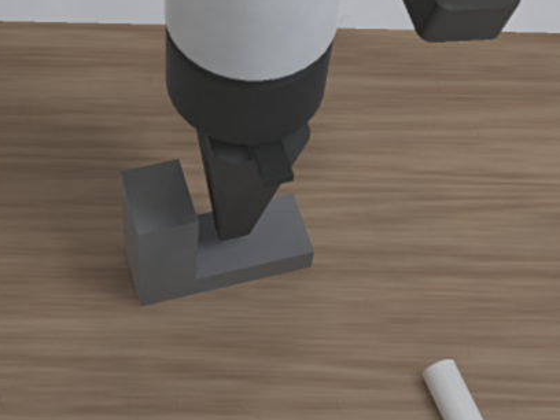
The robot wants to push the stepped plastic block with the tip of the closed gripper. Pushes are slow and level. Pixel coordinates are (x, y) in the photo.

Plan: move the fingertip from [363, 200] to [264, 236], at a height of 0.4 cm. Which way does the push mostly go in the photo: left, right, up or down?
left

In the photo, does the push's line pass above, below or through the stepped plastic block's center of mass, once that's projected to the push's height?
Through it

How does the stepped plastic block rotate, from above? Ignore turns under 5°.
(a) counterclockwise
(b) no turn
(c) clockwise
b
